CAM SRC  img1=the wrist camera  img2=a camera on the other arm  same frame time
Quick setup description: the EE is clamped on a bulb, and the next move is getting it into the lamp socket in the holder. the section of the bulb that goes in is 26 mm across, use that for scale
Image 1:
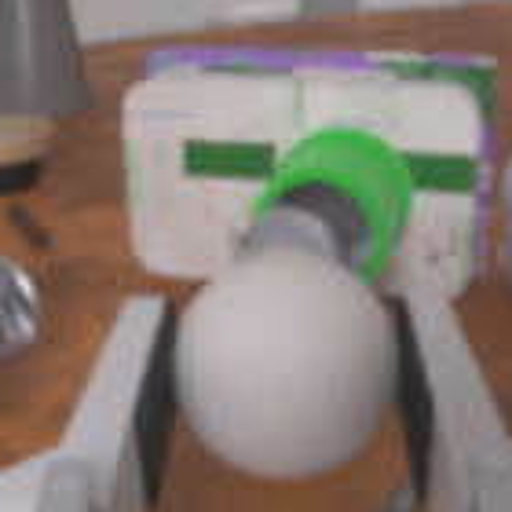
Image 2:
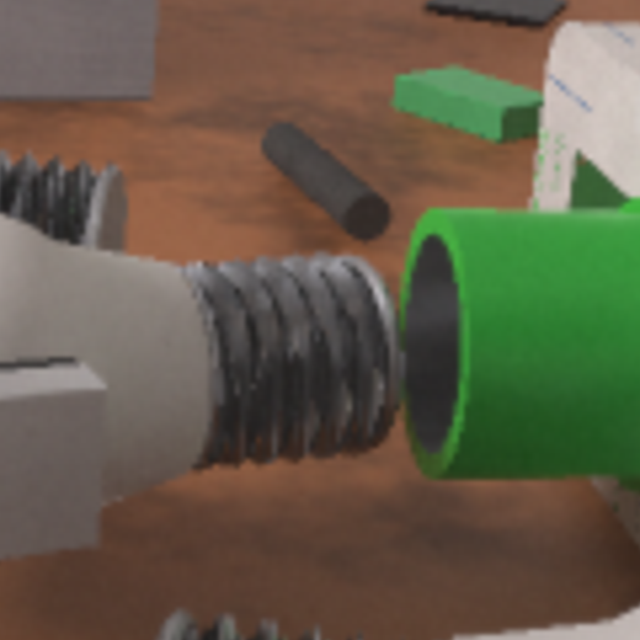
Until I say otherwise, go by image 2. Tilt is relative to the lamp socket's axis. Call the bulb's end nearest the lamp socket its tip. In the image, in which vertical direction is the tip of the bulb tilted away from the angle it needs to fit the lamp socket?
Up
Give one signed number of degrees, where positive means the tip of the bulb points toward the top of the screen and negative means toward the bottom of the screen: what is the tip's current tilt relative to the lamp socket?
4
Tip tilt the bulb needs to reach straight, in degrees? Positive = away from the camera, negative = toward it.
-14°
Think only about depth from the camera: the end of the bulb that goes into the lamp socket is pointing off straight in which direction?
Away from the camera
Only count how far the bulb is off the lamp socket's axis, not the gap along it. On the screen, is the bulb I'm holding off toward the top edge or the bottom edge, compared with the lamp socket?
bottom
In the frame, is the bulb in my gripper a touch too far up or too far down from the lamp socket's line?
down
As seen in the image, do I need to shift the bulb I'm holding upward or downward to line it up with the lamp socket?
upward
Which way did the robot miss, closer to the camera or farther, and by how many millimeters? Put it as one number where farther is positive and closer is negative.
+6.2 mm
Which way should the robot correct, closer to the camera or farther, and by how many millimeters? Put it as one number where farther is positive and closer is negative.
-6.2 mm
